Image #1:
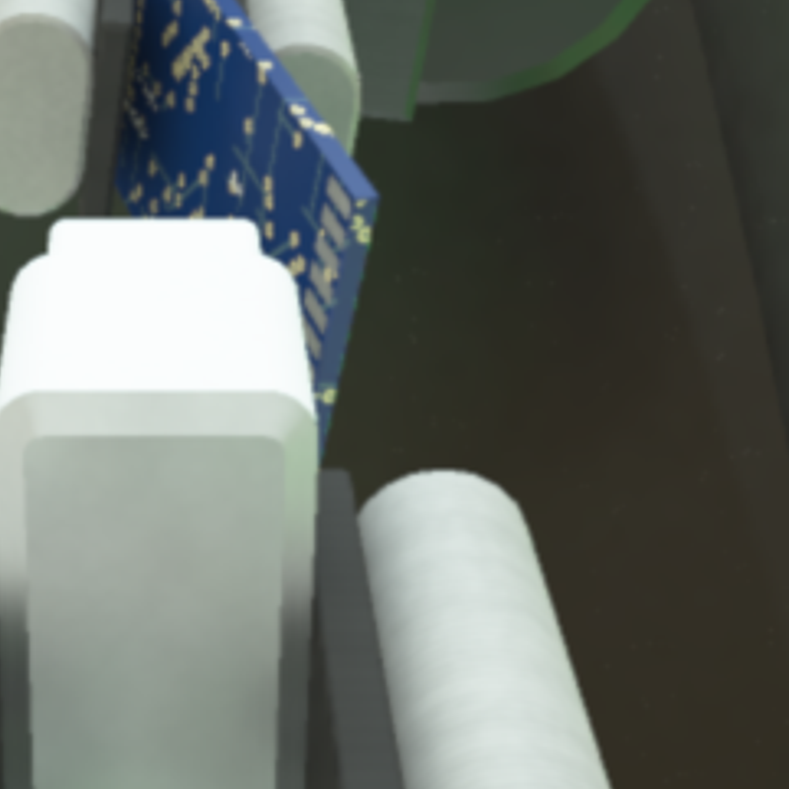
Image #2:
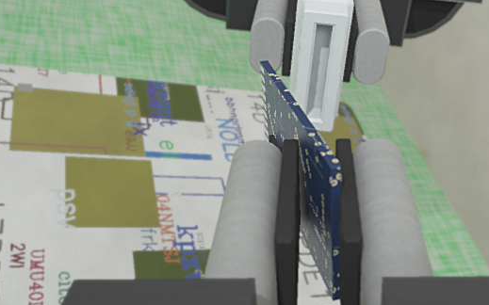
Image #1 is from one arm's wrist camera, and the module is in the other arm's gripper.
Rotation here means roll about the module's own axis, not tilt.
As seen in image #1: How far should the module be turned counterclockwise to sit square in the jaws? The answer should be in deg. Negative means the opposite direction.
1
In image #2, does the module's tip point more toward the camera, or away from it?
Away
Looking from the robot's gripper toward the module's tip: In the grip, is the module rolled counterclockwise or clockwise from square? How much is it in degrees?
1 deg counterclockwise
